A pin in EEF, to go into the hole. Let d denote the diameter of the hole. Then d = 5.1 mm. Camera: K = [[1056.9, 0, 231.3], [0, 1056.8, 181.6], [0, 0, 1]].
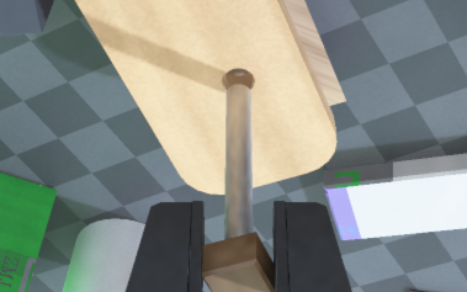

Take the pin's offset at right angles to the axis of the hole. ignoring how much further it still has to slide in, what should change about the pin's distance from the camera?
make it closer
